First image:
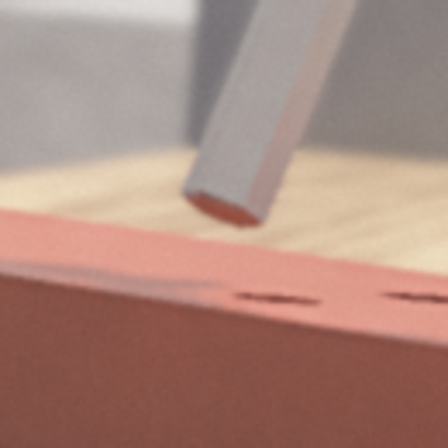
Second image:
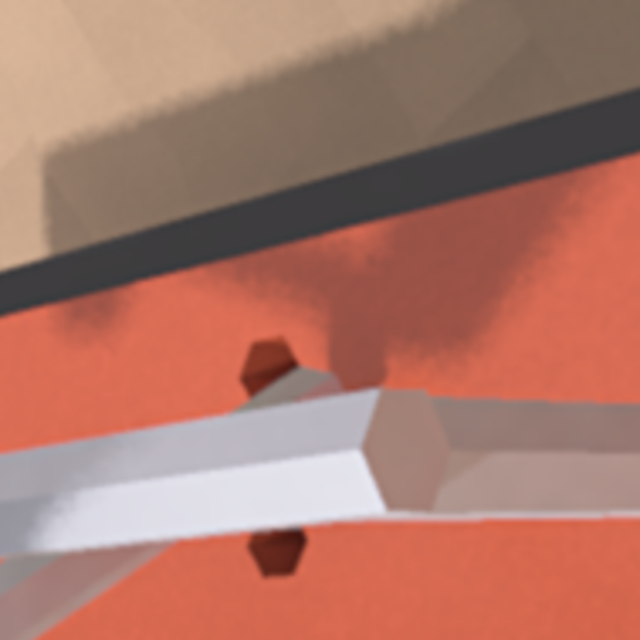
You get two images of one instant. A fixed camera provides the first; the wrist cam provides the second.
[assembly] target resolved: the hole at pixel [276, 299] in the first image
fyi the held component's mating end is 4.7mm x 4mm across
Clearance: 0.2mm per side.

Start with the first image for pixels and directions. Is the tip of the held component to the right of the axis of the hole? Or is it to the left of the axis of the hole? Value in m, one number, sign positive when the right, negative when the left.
-0.0031
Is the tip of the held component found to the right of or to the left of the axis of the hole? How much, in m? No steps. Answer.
Left, 0.0031 m
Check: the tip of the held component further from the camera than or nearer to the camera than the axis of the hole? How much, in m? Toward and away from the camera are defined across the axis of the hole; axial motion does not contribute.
Further, 0.0066 m
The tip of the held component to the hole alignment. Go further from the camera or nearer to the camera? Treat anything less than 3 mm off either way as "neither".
Nearer
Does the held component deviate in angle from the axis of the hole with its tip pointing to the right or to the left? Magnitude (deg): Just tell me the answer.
Left, 17°
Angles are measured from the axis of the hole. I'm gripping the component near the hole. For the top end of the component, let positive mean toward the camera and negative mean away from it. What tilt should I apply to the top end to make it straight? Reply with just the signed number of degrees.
18
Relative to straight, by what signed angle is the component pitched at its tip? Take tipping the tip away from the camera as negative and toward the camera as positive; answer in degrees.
+18°
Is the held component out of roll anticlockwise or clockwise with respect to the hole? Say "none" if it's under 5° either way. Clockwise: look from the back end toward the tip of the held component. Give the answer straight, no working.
Clockwise
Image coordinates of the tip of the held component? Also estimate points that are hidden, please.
(220, 214)
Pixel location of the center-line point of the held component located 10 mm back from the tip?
(294, 33)
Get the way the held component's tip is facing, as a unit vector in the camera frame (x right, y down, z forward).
[-0.37, 0.92, -0.09]
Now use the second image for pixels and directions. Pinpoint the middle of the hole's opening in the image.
(269, 372)
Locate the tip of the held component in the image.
(321, 398)
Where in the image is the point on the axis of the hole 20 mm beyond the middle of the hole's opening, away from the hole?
(40, 362)
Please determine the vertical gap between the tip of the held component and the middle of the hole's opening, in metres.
0.0035 m
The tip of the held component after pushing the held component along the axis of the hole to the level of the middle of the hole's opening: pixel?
(358, 399)
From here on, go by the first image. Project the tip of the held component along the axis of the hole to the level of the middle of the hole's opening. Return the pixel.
(214, 283)
